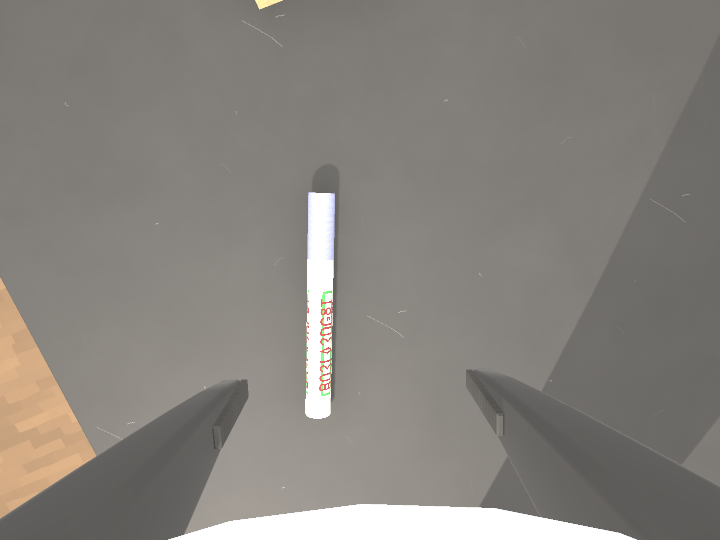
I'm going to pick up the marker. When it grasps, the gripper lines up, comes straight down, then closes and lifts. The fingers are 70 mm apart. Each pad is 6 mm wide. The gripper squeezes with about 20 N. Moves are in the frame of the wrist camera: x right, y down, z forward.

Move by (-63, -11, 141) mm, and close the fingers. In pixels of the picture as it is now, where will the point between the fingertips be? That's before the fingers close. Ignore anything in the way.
(256, 310)

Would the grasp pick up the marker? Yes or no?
No

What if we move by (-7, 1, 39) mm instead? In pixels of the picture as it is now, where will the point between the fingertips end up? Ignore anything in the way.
(339, 363)

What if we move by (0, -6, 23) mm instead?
(357, 352)

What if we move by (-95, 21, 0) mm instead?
(62, 449)

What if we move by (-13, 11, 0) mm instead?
(316, 417)

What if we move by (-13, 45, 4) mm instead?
(319, 516)

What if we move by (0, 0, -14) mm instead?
(357, 394)

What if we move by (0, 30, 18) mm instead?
(357, 453)

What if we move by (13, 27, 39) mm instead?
(389, 426)
